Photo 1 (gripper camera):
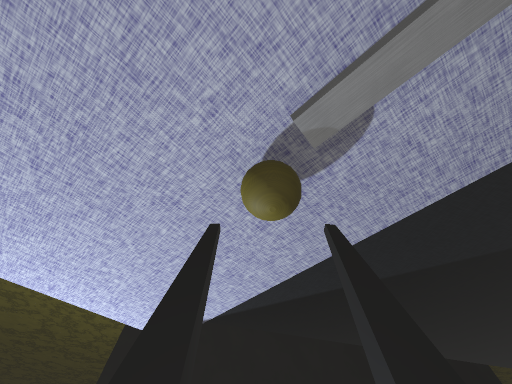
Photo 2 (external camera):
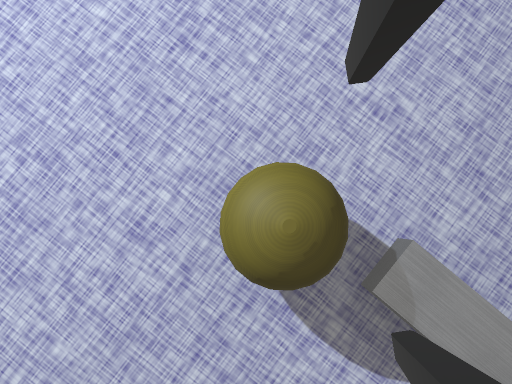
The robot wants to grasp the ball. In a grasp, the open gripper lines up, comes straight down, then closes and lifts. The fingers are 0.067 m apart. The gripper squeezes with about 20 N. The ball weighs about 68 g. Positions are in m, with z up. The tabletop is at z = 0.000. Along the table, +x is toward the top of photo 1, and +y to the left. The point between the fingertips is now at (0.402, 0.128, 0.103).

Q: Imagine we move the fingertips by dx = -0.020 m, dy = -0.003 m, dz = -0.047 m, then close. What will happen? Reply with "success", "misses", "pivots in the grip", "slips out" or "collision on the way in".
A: slips out

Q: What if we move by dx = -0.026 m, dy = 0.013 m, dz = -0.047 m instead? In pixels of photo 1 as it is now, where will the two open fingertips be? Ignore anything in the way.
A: (217, 211) and (291, 211)

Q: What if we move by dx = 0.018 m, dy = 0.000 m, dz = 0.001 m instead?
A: (217, 203) and (330, 204)
